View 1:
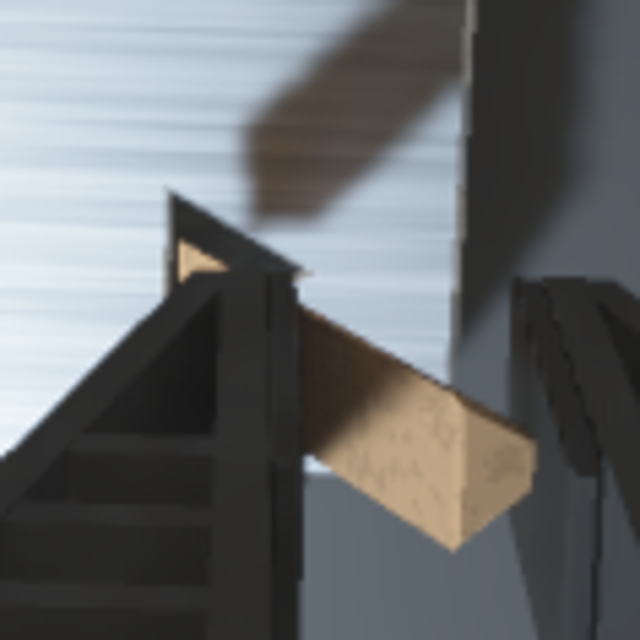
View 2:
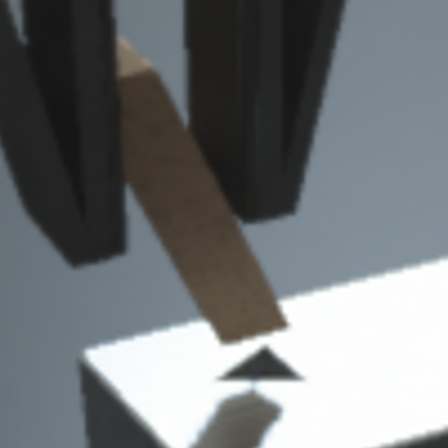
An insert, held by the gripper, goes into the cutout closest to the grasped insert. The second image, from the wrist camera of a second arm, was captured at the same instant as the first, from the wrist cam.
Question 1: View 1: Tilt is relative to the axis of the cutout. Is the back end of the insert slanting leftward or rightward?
It slants rightward.
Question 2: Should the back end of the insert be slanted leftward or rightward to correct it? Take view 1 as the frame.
It should be slanted leftward.
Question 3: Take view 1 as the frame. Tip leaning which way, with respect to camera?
Away from the camera.
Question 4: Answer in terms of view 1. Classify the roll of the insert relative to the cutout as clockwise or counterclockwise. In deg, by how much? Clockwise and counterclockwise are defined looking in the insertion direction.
0°
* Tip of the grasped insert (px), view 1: (213, 300)
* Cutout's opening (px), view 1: (214, 269)
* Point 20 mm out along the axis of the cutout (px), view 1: (205, 407)
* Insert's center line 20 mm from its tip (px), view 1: (363, 390)
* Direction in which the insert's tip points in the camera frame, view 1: [-0.40, -0.10, 0.91]
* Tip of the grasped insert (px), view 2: (258, 325)
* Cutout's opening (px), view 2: (261, 368)
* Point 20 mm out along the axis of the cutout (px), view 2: (251, 185)
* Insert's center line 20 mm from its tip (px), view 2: (181, 184)
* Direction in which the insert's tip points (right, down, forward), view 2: [0.35, 0.61, 0.71]
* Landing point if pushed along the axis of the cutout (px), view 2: (260, 368)
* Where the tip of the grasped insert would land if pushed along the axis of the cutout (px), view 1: (215, 269)
